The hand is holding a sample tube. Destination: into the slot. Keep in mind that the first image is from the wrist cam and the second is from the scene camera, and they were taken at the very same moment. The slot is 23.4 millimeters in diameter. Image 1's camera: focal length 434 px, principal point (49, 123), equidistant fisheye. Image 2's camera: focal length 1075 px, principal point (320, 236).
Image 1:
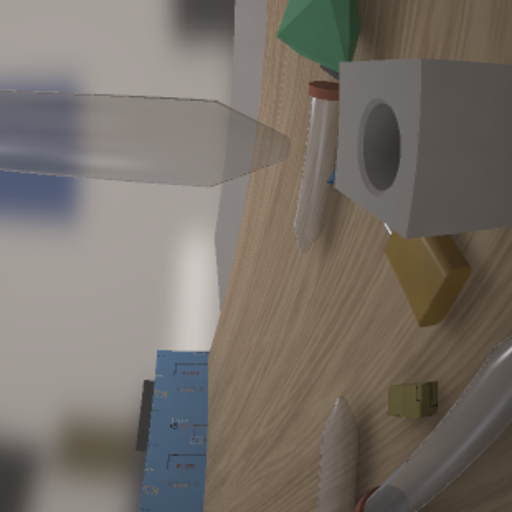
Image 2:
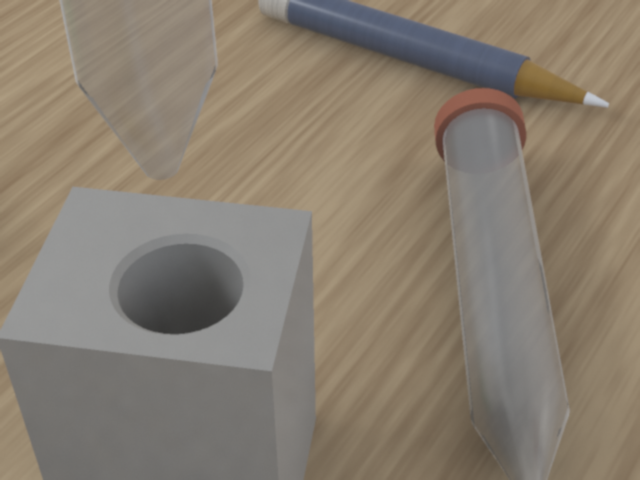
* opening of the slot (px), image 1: (377, 147)
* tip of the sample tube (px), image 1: (287, 148)
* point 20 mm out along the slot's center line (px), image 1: (312, 147)
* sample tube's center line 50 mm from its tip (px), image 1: (98, 136)
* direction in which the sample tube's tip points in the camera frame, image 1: [0.96, 0.06, -0.26]
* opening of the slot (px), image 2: (179, 282)
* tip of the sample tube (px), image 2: (161, 169)
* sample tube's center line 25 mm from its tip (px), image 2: (142, 38)
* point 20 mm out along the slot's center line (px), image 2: (168, 201)
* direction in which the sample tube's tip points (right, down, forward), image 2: [0.02, 0.77, 0.64]
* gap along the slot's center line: 27.1 mm
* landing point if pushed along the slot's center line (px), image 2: (177, 282)
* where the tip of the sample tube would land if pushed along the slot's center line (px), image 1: (376, 147)

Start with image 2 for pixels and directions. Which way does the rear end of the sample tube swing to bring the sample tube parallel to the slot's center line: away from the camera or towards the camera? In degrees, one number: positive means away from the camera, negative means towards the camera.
-4

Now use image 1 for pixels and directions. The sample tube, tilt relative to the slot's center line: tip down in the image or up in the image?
down

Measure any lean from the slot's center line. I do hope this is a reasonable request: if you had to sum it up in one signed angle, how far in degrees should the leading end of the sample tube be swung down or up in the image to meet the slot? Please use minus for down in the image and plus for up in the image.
+3°
